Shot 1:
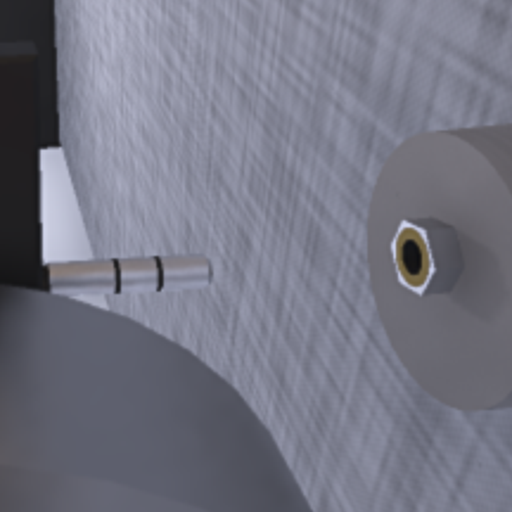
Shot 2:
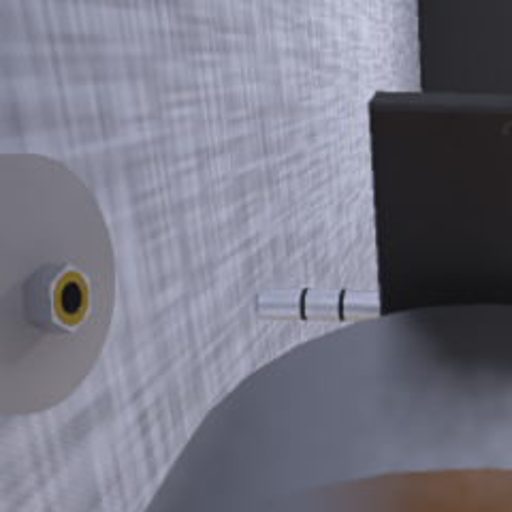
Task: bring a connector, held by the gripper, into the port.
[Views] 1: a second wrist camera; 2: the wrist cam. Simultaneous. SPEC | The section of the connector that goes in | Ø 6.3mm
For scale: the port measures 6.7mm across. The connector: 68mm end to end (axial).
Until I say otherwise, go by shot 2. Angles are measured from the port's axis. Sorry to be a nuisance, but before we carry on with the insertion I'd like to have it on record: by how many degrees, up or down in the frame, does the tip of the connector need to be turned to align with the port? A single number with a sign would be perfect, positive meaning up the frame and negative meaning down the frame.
-1.7°
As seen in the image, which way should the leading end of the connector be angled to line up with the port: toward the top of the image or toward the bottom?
bottom
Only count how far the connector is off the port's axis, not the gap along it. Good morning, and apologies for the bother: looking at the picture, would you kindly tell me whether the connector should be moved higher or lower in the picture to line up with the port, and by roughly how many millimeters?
Higher, by 1 mm
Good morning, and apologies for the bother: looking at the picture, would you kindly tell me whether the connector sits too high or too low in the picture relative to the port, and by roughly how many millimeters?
Too low, by 1 mm
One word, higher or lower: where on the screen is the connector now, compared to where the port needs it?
lower
